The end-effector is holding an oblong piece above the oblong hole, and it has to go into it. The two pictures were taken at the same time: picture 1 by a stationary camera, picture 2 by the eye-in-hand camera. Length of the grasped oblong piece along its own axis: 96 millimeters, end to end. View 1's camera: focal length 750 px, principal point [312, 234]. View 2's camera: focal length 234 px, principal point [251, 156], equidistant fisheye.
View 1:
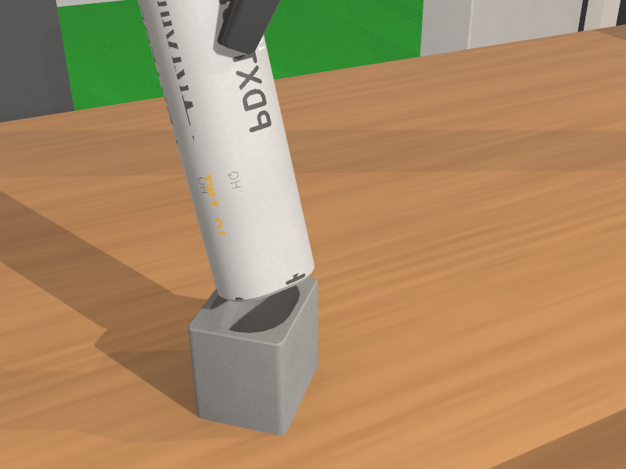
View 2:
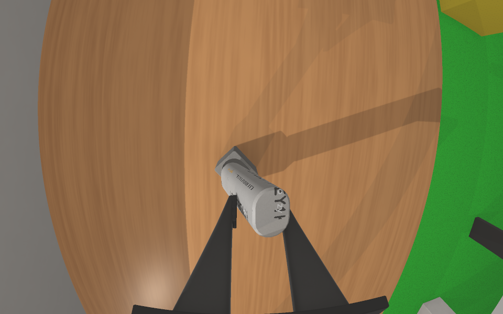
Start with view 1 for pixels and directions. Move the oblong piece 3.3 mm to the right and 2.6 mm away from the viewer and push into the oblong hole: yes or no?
No. That move goes the wrong way. Swing the oblong piece's back end 10 degrees to the right and 10 degrees toward the viewer, pivoting on its tip. Roll it 43 degrees anticlockwise, as seen from its back end. Move the oblong piece 3.3 mm to the left and 2.6 mm away from the viewer. Then slide it straight in.
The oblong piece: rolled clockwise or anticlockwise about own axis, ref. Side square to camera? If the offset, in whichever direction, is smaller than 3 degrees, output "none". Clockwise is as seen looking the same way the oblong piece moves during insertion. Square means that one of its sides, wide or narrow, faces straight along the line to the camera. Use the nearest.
anticlockwise
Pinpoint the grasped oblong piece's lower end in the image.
[267, 281]
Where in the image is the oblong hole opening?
[255, 301]
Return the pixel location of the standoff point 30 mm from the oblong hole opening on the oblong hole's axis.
[250, 201]
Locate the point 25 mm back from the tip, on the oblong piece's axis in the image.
[245, 191]
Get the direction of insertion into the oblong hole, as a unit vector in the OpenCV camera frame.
[0.01, 0.88, 0.48]
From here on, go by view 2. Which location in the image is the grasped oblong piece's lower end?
[232, 177]
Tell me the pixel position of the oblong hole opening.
[236, 172]
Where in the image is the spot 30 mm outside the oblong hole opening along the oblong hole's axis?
[236, 183]
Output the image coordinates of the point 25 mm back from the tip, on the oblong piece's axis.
[238, 183]
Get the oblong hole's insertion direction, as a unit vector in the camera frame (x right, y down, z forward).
[-0.05, -0.20, 0.98]
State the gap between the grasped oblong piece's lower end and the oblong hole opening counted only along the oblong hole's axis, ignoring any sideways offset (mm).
7.7
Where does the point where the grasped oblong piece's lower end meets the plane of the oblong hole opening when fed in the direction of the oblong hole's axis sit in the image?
[232, 174]
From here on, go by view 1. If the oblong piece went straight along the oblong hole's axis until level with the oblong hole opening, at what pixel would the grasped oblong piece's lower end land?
[268, 306]
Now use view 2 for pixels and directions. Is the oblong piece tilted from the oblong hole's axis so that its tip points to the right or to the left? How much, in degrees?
13 degrees left
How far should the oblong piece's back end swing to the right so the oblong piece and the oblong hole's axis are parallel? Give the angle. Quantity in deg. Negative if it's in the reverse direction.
-13
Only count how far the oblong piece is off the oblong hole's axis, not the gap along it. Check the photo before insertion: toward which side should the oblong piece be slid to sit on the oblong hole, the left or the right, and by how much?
The right, 3.6 mm
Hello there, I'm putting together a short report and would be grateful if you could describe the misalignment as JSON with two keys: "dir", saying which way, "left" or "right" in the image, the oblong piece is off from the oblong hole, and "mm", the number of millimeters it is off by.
{"dir": "left", "mm": 3.6}
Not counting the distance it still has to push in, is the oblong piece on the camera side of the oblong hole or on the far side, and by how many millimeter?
On the far side, 2.1 mm.
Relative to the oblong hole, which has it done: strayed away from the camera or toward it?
away
